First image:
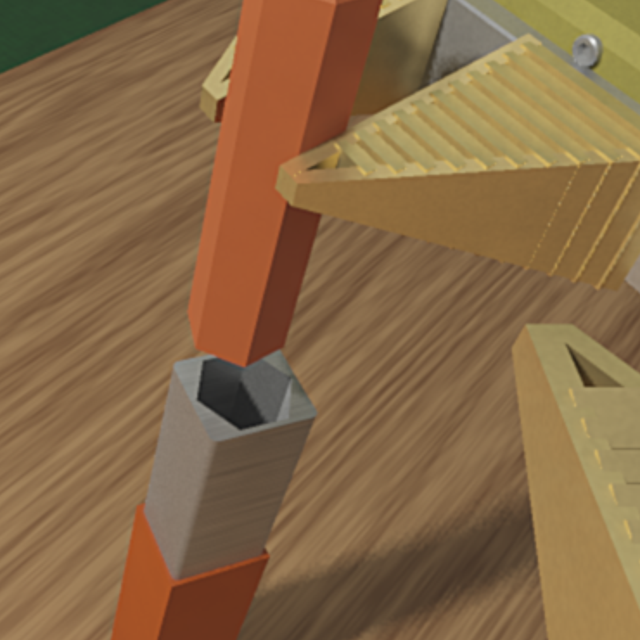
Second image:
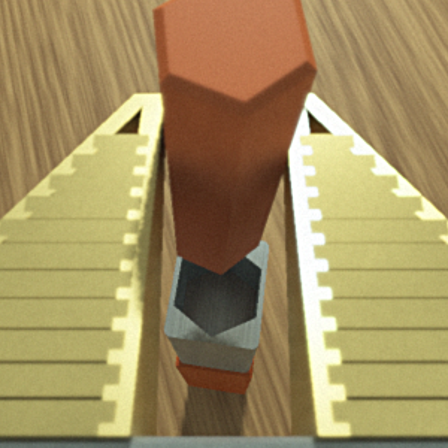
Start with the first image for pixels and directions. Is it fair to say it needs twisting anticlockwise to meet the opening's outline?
No
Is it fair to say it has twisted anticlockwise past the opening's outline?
Yes
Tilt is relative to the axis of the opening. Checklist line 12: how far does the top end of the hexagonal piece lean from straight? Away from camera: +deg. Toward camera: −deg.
2°
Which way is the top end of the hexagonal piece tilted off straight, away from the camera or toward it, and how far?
Away from the camera, 2 degrees
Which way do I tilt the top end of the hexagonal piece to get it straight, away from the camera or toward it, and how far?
Toward the camera, 2 degrees
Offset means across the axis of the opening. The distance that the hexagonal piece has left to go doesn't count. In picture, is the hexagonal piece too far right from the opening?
No
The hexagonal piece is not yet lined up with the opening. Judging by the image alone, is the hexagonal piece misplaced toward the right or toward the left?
Toward the left
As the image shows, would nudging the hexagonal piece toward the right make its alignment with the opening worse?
No
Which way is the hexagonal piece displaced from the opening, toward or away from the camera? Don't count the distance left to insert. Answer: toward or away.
toward
